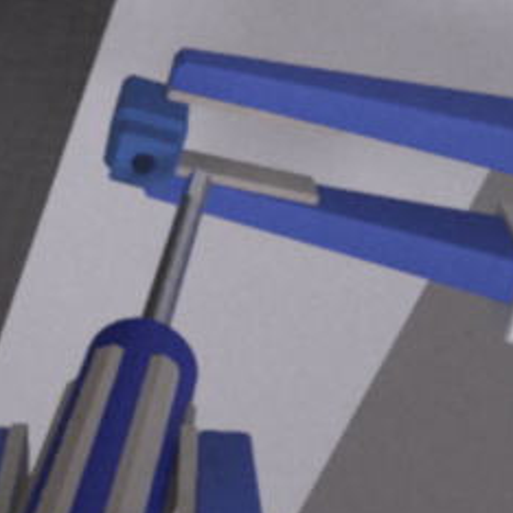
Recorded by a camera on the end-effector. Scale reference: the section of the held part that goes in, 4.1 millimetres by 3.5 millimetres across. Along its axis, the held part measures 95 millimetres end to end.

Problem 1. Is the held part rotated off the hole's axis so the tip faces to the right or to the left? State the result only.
Right

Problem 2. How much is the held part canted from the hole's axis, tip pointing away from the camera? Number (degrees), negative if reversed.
1.0

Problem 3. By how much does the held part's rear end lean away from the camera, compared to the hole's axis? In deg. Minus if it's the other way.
-1.0

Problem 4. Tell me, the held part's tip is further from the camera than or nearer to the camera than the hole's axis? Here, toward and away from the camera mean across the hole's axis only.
Nearer

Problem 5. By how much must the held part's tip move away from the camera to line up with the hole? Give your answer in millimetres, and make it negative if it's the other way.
4

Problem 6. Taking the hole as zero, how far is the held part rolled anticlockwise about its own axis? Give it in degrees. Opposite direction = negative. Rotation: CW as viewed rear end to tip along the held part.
0.8

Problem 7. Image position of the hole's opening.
(143, 164)

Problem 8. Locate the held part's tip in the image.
(199, 178)

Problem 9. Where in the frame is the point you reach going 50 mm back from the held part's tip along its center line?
(146, 351)

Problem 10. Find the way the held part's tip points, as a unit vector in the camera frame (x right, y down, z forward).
[0.11, -0.25, 0.96]

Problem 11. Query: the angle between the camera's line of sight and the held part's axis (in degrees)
26.3 degrees

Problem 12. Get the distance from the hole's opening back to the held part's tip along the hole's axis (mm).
11 mm

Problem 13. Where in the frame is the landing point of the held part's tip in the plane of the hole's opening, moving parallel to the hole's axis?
(200, 148)

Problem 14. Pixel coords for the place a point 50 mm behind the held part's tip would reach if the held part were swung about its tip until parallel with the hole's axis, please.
(194, 362)
